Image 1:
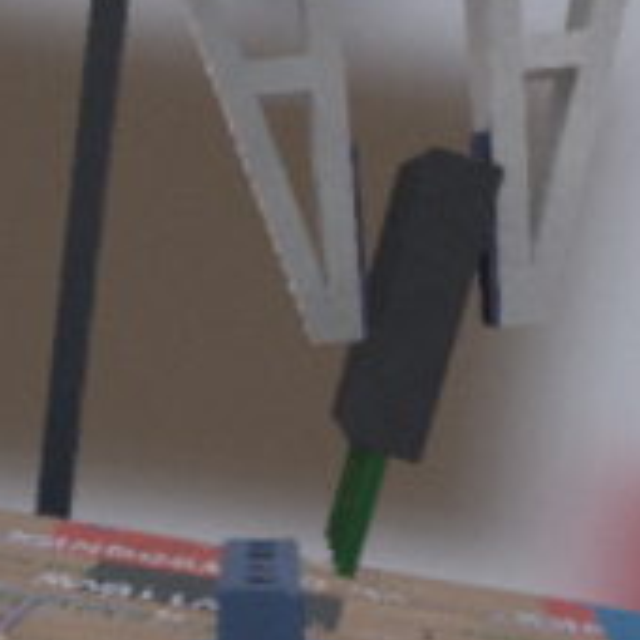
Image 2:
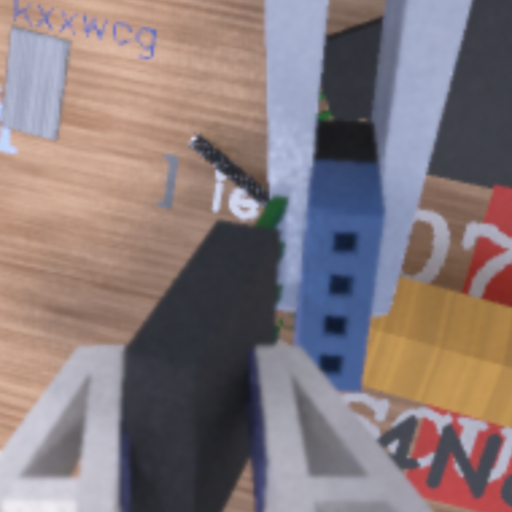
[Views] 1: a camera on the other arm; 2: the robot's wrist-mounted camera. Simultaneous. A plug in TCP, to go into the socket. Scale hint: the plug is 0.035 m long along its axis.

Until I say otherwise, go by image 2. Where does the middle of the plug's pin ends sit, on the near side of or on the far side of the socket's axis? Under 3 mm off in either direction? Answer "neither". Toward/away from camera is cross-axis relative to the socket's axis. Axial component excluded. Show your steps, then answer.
Image 2: leading end at x=276, y=268, socket at x=337, y=306
Image 1: leading end at x=337, y=556, socket at x=260, y=561
Let g be the gap along the axis, d the offset away from image 2's camera, and s the offset to the right in image 2
s ≈ -6.4 mm
In image 2 it looks -4.2 mm out along the axis: 0.52 g + 0.85 d + 0.04 s = -4.2
In image 1 it looks 0.4 mm out along the axis: 0.98 g + 0.21 d - 0.02 s = 0.4
Solving: g = 1.5 mm, d = -5.5 mm
Answer: near side

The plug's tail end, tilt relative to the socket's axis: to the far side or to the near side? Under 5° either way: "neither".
neither

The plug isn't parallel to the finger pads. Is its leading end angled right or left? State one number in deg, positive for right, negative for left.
20

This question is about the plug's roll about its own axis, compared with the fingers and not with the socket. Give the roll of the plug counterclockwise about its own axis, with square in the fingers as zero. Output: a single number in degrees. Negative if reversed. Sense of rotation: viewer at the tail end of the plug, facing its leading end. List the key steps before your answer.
Across its leading end, its midline runs from x=269, y=267 to x=283, y=270
Square in the fingers, that would run from x=269, y=267 to x=283, y=270
So it's rolled about 0°
Answer: 0

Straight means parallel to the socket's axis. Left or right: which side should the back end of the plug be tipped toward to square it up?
Right

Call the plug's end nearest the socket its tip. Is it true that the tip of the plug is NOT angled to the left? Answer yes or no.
yes

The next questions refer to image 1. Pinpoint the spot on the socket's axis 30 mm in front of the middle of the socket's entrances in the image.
x=260, y=231

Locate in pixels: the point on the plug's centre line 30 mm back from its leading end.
x=431, y=224

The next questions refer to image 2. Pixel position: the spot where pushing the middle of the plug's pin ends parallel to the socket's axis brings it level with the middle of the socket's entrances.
x=276, y=261

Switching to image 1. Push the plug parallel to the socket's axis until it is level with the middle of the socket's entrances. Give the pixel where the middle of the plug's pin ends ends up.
x=337, y=573
